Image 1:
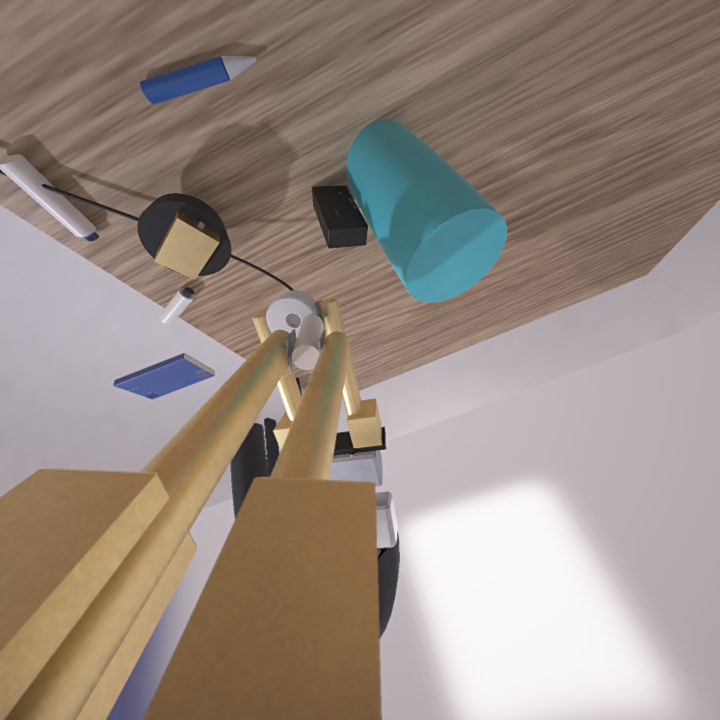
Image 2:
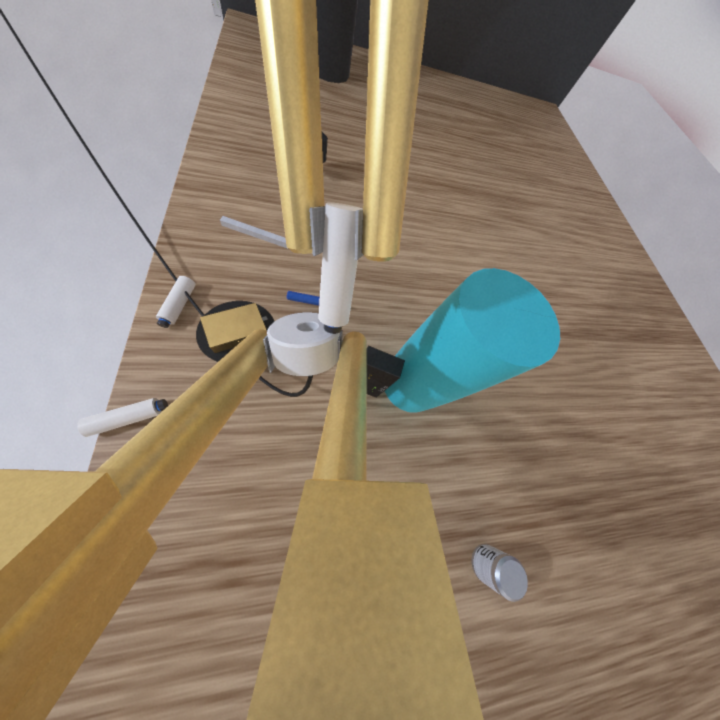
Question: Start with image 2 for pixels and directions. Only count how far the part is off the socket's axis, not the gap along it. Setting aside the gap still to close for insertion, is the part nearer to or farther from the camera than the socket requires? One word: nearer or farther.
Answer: nearer
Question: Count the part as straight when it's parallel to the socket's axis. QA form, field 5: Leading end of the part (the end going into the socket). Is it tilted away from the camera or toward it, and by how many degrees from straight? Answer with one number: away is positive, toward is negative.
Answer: 4°
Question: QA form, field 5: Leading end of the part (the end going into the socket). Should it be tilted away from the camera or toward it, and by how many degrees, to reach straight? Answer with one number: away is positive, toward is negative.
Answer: -4°
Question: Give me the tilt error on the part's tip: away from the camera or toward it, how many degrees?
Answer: Away from the camera, 4°
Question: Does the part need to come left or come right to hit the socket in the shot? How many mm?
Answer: Left, 12 mm
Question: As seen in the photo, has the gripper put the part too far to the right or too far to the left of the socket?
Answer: It has put it too far to the right.
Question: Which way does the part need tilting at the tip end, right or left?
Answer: Right
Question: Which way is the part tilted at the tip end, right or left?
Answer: Left
